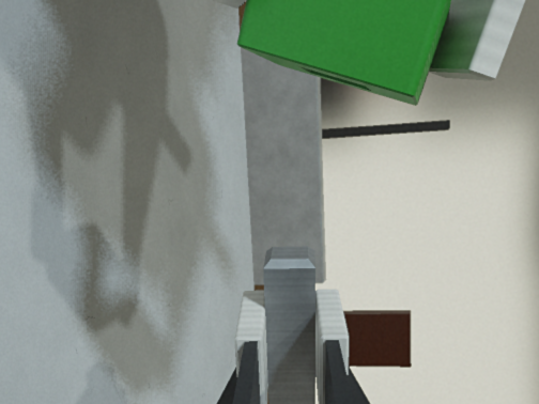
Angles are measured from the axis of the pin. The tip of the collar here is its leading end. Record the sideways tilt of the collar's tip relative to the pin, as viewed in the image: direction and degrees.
Left, 17°
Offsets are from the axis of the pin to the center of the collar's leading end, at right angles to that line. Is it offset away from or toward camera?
Toward
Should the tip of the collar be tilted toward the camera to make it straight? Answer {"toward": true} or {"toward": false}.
{"toward": false}
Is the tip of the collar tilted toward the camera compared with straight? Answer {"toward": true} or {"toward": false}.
{"toward": true}
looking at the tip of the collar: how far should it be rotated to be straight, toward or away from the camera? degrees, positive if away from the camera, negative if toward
+6°
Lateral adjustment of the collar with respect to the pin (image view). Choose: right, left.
Left
